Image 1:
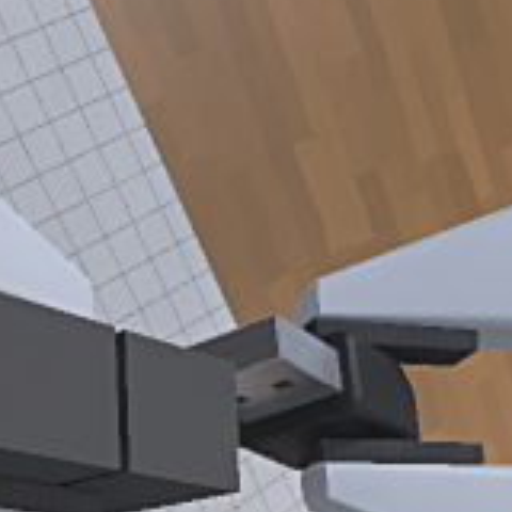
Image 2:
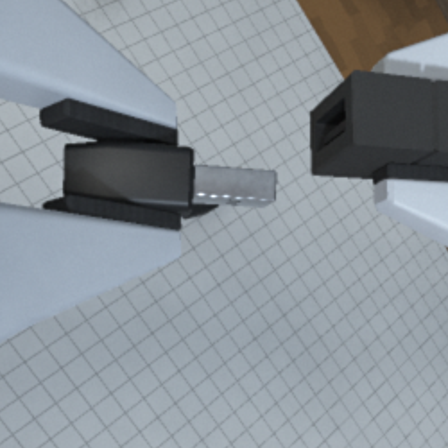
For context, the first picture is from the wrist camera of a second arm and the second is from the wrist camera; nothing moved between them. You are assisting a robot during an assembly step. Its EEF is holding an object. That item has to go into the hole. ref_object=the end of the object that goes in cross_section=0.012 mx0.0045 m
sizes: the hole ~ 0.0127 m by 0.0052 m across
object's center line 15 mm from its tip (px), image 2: (171, 182)
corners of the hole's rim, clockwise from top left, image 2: (315, 122), (345, 96), (345, 130), (315, 153)
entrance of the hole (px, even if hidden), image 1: (163, 446)
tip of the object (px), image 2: (270, 190)
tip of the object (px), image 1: (225, 354)

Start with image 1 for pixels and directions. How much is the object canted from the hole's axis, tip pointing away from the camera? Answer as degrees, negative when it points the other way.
-7

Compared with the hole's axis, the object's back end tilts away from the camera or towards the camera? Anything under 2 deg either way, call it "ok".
away
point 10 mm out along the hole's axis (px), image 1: (238, 462)
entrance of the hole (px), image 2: (329, 126)
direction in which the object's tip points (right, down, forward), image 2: [0.98, 0.04, 0.19]
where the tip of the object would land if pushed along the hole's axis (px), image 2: (329, 193)

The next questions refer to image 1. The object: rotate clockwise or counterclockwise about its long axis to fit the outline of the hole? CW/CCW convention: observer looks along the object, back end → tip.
counterclockwise
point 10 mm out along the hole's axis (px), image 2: (268, 120)

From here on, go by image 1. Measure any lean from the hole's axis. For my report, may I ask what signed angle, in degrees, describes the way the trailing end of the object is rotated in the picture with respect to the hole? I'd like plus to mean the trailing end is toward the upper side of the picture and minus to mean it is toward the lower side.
-6°

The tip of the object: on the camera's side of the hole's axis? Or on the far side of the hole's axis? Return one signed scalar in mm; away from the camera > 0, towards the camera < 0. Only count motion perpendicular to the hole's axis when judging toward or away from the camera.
4.5

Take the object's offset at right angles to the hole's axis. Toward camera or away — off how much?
4.5 mm away from the camera.
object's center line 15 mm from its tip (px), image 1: (304, 395)
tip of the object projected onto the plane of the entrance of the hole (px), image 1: (152, 331)

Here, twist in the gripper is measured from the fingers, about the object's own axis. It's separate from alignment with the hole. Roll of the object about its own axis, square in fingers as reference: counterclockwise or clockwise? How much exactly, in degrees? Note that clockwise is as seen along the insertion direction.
7 deg clockwise
